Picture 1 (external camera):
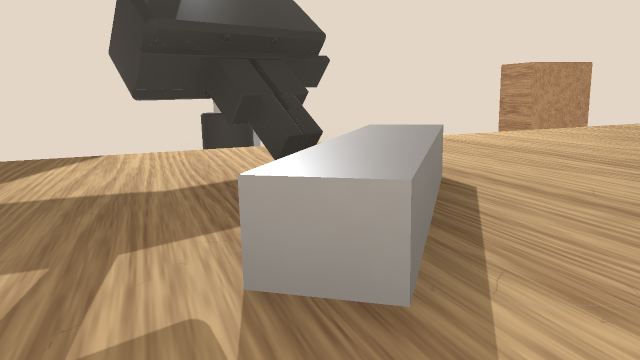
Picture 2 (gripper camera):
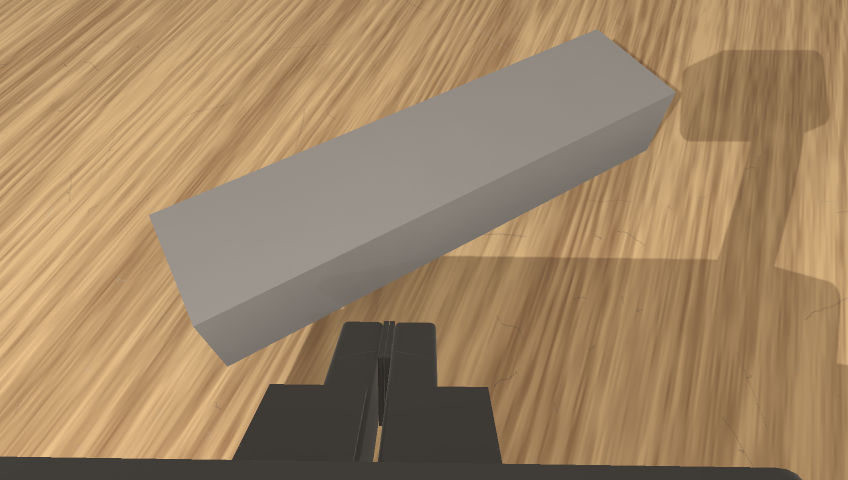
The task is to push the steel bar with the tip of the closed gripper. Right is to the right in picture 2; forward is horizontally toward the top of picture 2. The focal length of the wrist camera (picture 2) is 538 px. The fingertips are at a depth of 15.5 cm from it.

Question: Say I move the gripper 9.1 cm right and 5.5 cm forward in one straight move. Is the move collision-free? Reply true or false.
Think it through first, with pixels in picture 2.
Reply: Path of the gripper's tip: (389, 352) to (659, 202)
Height above the table: 2.2 cm to 2.2 cm
Nothing is in the way.
Answer: true

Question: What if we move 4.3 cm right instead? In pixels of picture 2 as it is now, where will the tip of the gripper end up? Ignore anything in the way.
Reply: (537, 353)
